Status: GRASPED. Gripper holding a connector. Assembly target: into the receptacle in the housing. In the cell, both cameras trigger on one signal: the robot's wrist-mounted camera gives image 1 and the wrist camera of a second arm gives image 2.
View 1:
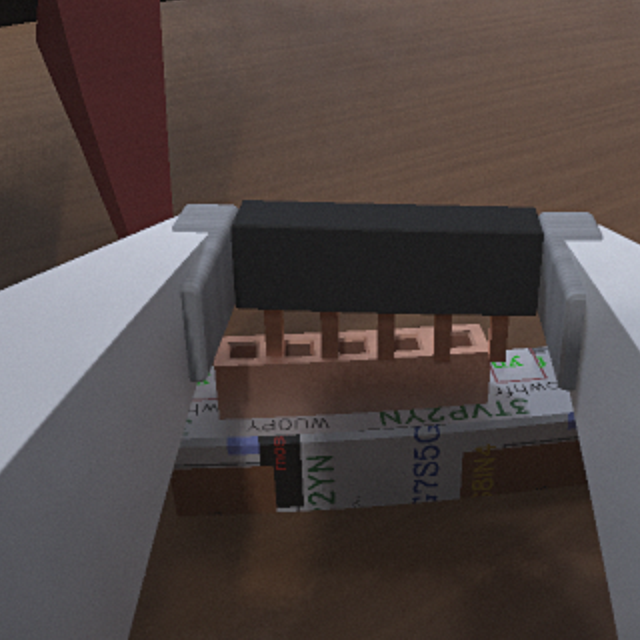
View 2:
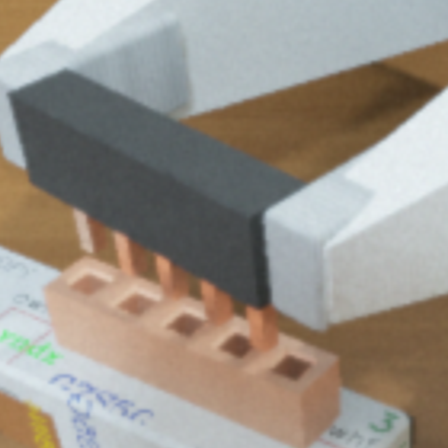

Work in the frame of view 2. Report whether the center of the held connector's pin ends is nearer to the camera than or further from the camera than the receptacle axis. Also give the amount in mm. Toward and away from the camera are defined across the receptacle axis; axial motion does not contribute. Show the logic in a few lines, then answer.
View 2: bottom at [176, 293], receptacle at [186, 321]
View 1: bottom at [385, 356], receptacle at [351, 345]
Let g be the gap along the axis, d the offset away from view 2's camera, and s the offset to the right in view 2
s ≈ -0.7 mm
In view 2 it looks 3.6 mm out along the axis: 0.8 g + 0.59 d = 3.6
In view 1 it looks -1.6 mm out along the axis: 0.86 g - 0.34 d - 0.39 s = -1.6
Solving: g = 0.2 mm, d = 5.9 mm
Final answer: further, 5.9 mm
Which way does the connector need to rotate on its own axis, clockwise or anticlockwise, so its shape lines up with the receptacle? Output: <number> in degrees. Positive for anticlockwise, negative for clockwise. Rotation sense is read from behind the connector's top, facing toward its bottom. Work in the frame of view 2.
+9
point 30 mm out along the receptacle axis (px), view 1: [351, 152]
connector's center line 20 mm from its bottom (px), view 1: [387, 229]
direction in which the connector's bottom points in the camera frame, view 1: [-0.03, 0.94, 0.33]
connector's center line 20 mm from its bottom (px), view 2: [152, 150]
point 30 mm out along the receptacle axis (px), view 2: [149, 91]
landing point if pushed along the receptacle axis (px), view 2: [176, 294]
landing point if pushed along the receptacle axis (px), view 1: [385, 356]
